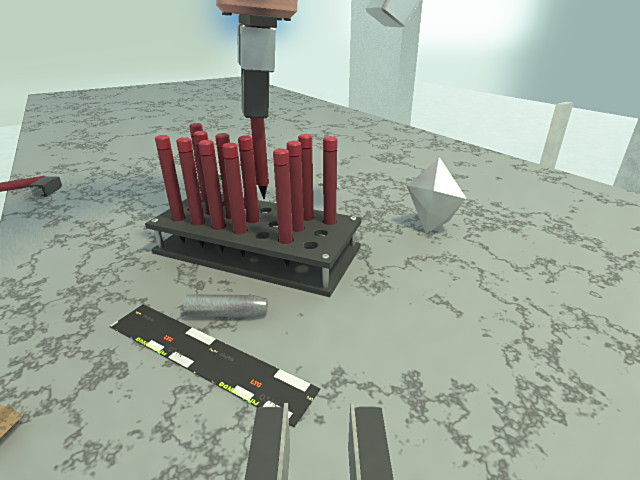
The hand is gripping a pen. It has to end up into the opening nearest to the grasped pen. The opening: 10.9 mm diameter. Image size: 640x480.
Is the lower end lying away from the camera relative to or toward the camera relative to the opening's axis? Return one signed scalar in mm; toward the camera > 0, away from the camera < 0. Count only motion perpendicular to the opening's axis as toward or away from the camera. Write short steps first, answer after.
Lower end at (264, 199), opening at (265, 210)
Gap along the axis ≈ 10.4 mm
Pushed straight in, it lands at (265, 210)
Its miss has a component of 0.4 px toward the camera
Scale that way ≈ 0.5 px/mm
Offset = 0.4 / 0.5 = 0.8 mm
So: 0.8
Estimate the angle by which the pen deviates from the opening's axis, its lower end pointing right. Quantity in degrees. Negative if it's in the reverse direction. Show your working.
Lower end at (264, 199)
50 mm back along its center line: (259, 140)
If it were straight, that would be at (259, 140)
The difference has a component of 0.0 px right
At about 1.29 px/mm, that's 0.0 / 1.29 = 0.0 mm
Its tail end leans asin(0.0 / 50) = 0° that way
So: 0
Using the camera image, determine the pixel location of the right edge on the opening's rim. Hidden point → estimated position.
(271, 209)
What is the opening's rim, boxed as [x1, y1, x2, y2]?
[258, 207, 271, 212]
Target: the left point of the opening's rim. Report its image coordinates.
(258, 210)
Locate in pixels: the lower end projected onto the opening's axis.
(264, 198)
